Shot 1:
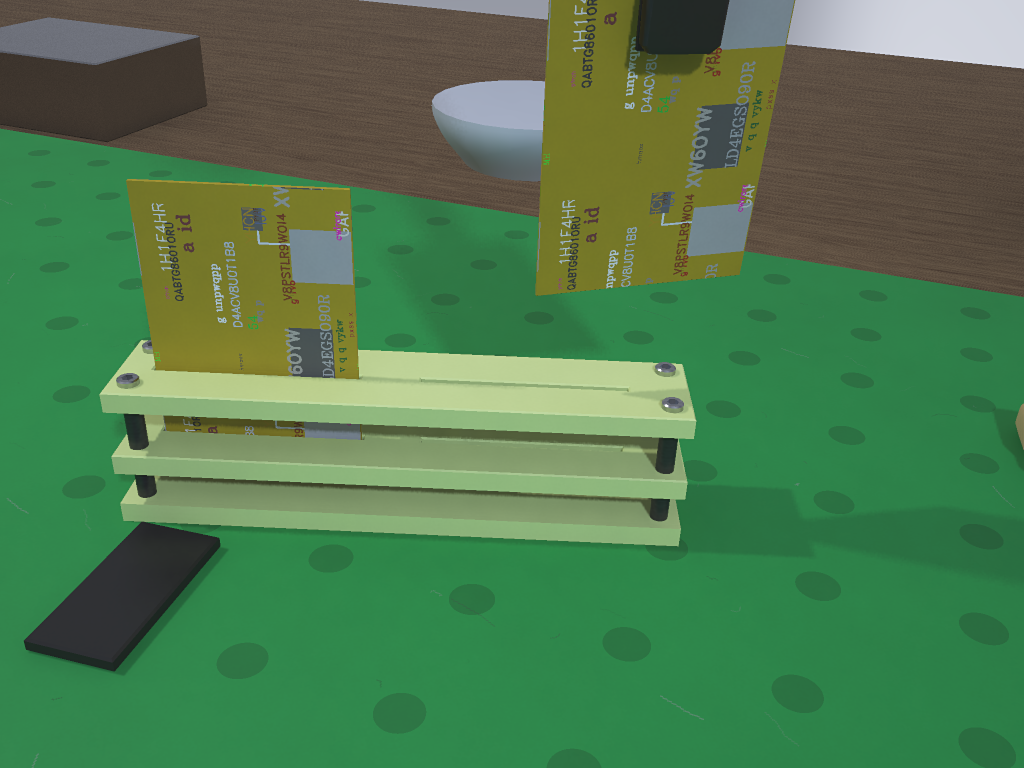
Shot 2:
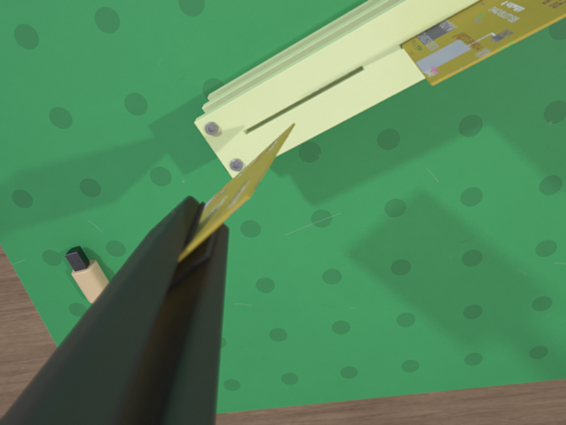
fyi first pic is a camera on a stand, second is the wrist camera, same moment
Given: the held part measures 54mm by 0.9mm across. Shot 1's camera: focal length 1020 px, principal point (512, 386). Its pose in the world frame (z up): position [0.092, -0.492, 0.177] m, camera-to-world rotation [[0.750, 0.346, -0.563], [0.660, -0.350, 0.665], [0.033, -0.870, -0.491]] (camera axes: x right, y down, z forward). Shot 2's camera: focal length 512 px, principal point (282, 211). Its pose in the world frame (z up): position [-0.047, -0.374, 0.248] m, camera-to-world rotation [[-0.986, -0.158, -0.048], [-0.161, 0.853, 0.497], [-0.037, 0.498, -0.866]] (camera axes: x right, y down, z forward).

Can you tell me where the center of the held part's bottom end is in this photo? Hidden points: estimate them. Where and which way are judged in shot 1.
(638, 284)
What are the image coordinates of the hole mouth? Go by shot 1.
(524, 384)
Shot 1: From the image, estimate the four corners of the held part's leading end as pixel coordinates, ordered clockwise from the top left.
(540, 293), (733, 273), (734, 275), (541, 295)
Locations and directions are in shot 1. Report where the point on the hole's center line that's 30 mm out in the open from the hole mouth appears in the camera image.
(529, 279)
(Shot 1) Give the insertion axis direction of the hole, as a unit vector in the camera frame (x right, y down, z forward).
[-0.03, 0.87, 0.49]
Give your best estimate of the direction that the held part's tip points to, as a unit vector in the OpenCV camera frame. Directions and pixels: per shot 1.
[-0.02, 0.76, 0.65]
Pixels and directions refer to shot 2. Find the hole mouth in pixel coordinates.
(301, 102)
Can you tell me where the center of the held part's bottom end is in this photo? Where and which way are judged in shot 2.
(242, 170)
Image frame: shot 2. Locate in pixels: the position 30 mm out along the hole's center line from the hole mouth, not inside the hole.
(301, 128)
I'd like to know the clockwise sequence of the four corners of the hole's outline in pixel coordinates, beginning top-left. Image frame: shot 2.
(244, 131), (361, 66), (363, 71), (246, 135)
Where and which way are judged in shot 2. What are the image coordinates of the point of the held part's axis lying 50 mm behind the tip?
(207, 216)
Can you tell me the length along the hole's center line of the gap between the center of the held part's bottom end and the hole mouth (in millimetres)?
28 mm
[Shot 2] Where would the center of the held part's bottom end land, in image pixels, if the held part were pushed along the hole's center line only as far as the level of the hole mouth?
(249, 142)
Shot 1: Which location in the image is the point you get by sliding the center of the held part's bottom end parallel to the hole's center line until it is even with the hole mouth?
(629, 380)
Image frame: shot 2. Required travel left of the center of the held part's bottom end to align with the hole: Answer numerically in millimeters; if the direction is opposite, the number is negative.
-19
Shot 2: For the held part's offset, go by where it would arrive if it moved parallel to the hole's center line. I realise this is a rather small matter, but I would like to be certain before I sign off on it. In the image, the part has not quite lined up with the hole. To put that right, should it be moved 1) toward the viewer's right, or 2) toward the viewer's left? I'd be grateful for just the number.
1
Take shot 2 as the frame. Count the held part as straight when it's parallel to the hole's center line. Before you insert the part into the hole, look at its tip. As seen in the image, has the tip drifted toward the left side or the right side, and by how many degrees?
The right side, 7 degrees
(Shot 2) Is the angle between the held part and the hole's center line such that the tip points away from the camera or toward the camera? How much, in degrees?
away, 9°
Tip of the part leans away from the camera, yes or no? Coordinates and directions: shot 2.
Yes
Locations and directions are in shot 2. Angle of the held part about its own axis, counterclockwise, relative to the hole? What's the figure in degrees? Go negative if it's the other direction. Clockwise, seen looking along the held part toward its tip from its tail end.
+14
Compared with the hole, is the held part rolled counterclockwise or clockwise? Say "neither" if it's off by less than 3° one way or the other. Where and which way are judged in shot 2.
counterclockwise
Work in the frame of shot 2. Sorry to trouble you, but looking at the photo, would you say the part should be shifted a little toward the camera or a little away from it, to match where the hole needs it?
toward
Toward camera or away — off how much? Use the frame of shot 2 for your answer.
21 mm away from the camera.
